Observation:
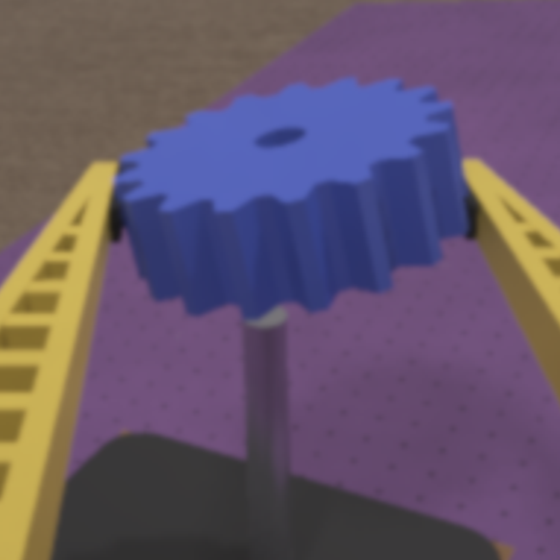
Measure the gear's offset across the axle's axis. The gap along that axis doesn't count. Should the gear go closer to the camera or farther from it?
Farther
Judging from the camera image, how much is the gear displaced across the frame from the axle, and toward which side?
6.2 mm toward the right
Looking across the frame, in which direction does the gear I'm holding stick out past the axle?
To the right.
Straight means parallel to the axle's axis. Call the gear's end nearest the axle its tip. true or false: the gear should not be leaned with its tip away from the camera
false
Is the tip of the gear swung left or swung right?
It's swung right.
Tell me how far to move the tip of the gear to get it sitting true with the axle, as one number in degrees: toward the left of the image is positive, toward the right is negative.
11°
